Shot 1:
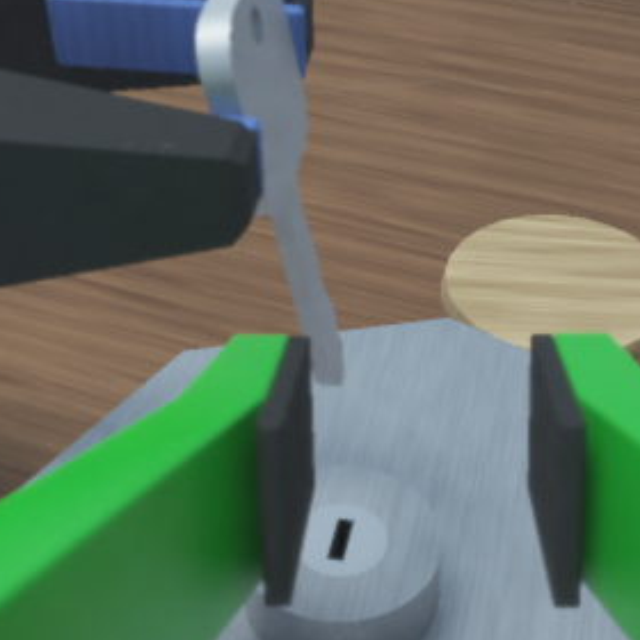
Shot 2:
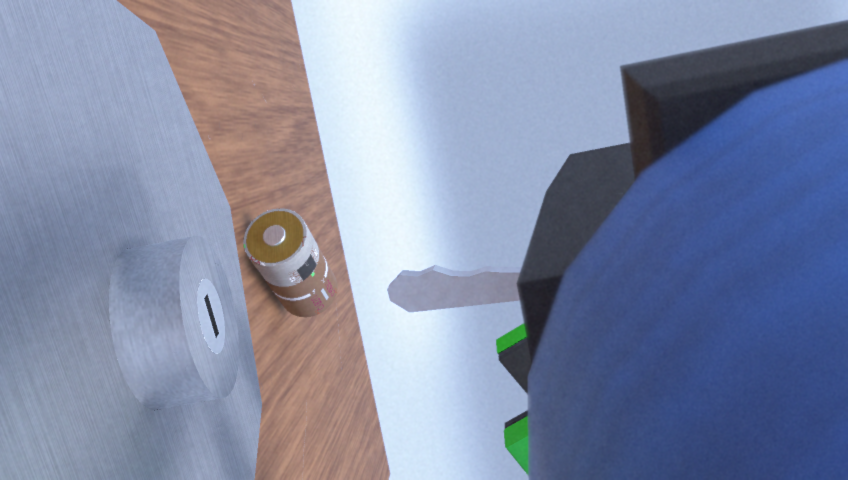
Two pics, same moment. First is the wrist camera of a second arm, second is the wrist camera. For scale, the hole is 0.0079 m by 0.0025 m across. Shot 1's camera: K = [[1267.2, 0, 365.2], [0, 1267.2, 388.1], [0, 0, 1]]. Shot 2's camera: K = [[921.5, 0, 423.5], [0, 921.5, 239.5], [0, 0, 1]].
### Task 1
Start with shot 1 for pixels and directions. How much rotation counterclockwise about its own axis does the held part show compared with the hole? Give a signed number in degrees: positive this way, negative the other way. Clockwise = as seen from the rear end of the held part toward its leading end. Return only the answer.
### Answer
+3

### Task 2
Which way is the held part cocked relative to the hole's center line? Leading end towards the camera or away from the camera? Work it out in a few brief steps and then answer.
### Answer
If it were straight, the held part would be seen about 48° from end-on
It's seen about 51° from end-on
Its rear end leans 51 - 48 = 3° away from the camera, so its leading end points towards the camera
Final answer: Towards

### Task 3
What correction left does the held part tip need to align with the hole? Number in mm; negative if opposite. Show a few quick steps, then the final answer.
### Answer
Leading end at (334, 380), hole at (340, 539)
Gap along the axis ≈ 32.4 mm
Pushed straight in, it lands at (337, 548)
Its miss has a component of 3.3 px left
Scale that way ≈ 6.94 px/mm
Offset = 3.3 / 6.94 = 0.5 mm
Final answer: -0.5

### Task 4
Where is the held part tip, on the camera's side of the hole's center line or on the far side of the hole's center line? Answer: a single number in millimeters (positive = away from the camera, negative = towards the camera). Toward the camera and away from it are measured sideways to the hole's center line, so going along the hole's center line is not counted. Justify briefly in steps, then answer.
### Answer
Shot 1: leading end at (334, 380), hole at (340, 539)
Shot 2: leading end at (389, 292), hole at (211, 316)
Let g be the gap along the axis, d the offset away from shot 1's camera, and s the offset to the right in shot 1
s ≈ -0.5 mm
In shot 1 it looks 20.0 mm out along the axis: 0.65 g + 0.76 d = 20.0
In shot 2 it looks 31.0 mm out along the axis: 0.95 g - 0.17 d + 0.26 s = 31.0
Solving: g = 32.5 mm, d = -1.5 mm
Final answer: -1.5
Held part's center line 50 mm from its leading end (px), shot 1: (236, 8)
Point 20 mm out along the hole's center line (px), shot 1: (339, 441)
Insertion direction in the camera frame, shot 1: [0.00, 0.74, 0.67]
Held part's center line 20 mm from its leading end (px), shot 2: (500, 279)
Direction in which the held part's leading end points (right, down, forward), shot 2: [-0.96, 0.13, 0.26]
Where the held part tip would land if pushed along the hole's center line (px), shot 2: (213, 325)
